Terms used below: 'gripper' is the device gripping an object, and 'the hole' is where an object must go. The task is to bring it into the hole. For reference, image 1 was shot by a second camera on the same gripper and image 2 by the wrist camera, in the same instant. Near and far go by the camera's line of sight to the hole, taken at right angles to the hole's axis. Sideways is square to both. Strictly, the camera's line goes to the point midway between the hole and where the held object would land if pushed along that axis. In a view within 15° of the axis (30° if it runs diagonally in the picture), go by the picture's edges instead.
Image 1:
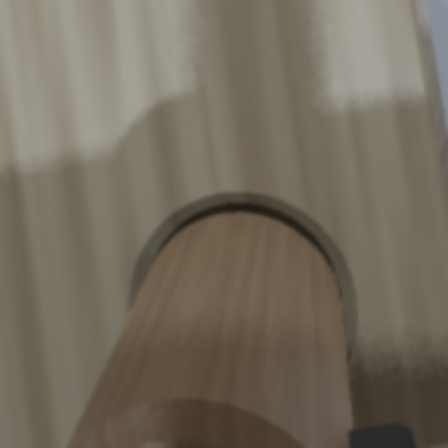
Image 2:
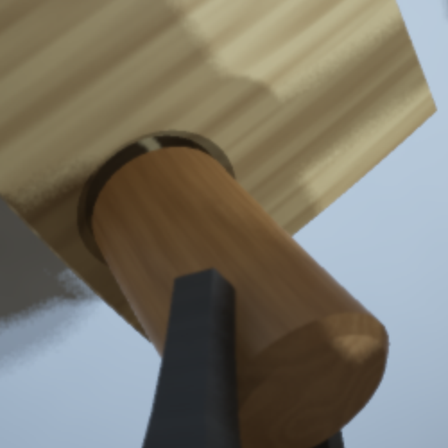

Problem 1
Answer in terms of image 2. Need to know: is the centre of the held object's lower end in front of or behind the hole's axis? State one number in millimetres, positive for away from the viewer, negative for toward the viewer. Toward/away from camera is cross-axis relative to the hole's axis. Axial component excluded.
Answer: 0.0
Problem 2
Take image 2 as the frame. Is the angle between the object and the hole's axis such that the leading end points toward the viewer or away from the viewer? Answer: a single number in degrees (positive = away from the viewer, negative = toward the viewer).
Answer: 0
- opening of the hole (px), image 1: [241, 308]
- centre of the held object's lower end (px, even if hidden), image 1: [242, 308]
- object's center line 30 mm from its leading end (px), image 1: [219, 438]
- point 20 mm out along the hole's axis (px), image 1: [228, 385]
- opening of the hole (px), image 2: [159, 206]
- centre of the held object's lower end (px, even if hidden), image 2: [160, 206]
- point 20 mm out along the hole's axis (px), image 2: [206, 270]
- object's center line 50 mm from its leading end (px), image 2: [312, 399]
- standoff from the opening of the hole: 0.2 mm
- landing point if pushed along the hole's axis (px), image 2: [159, 206]
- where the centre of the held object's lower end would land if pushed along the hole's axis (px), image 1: [242, 308]
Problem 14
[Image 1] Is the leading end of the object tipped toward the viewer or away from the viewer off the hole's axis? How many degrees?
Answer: 0°
